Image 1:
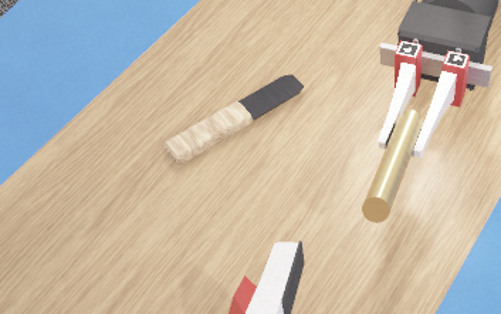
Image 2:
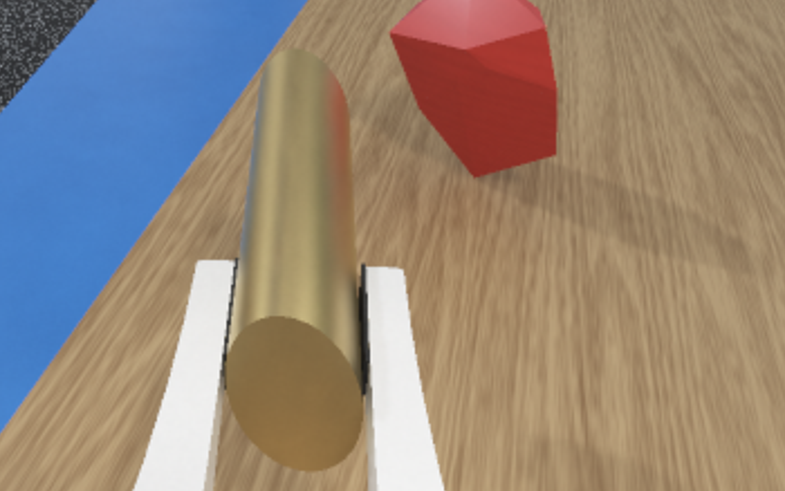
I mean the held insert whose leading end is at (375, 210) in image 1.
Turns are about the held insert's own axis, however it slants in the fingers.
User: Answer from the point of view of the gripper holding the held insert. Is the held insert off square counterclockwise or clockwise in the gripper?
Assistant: Counterclockwise
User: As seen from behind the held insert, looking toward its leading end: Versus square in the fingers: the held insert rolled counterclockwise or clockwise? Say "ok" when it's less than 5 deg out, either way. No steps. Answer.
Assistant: Counterclockwise
